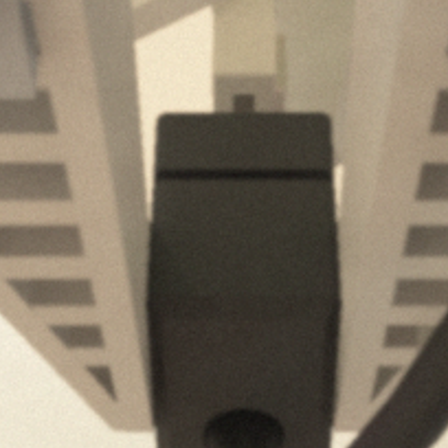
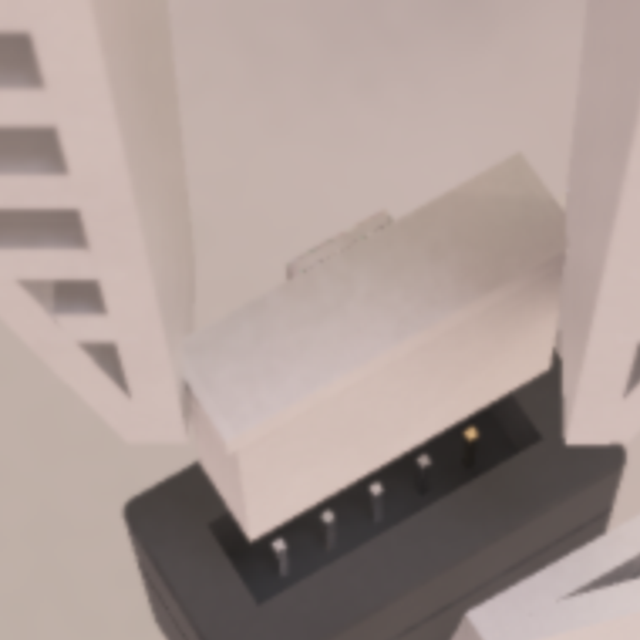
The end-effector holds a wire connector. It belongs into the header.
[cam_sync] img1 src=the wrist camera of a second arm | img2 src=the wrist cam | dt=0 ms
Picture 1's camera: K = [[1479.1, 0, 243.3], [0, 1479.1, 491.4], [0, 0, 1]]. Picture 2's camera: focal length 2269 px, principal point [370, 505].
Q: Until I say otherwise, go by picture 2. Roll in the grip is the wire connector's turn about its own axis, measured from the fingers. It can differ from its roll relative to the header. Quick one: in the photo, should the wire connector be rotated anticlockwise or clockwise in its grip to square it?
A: It should be rotated clockwise in its grip.
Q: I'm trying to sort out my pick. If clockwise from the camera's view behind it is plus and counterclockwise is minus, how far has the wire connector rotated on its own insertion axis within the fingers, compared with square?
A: -32°
